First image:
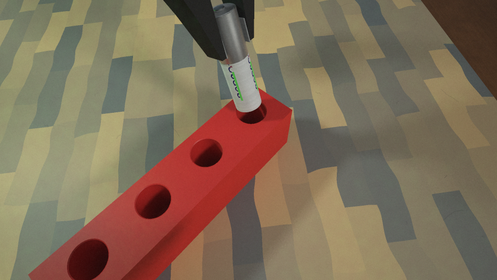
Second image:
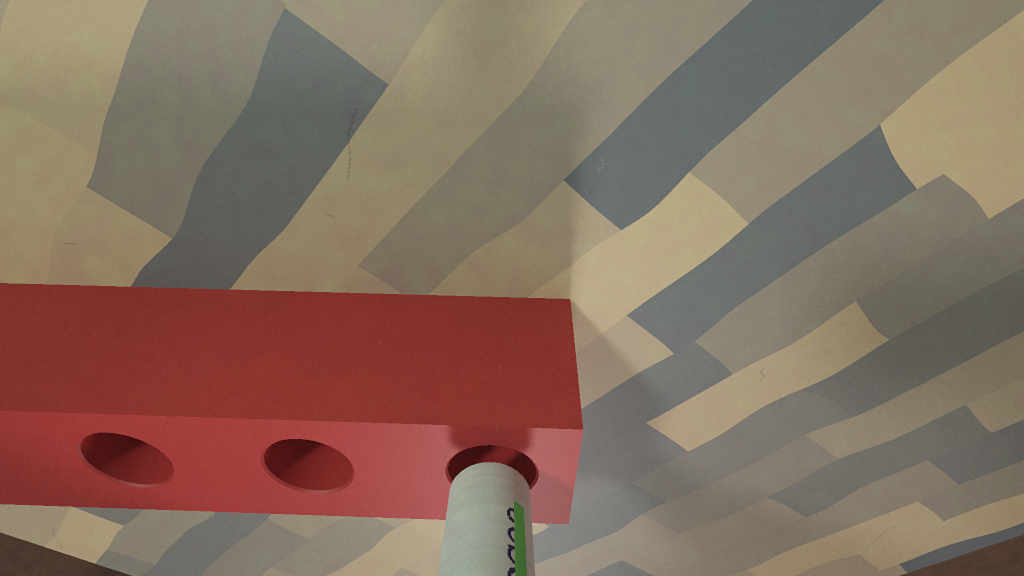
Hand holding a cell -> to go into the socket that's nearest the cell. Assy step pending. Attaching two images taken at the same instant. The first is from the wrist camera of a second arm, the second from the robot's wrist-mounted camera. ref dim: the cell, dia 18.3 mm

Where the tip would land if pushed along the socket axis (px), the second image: (491, 468)
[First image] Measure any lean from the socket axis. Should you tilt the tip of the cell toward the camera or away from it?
away
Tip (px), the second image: (489, 494)
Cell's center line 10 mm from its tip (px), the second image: (488, 527)
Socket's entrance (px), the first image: (251, 111)
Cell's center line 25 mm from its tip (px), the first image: (239, 73)
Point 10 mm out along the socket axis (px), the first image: (250, 102)
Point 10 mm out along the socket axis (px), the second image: (489, 513)
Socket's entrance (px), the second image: (492, 473)
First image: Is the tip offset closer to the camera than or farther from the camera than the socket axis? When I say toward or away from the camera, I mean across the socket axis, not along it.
Farther
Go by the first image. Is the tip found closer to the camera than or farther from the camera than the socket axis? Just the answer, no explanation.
Farther
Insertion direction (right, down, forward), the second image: [0.03, -0.61, 0.79]
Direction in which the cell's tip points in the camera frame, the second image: [0.00, -0.34, 0.94]
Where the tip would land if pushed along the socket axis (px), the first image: (249, 109)
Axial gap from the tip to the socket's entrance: 6.7 mm
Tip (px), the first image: (248, 103)
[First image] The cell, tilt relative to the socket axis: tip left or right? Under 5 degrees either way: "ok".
Right
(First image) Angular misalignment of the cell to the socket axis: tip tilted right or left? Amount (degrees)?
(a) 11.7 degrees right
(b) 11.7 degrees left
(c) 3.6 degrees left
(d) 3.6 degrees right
a
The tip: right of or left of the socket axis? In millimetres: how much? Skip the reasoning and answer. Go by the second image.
0.2 mm left
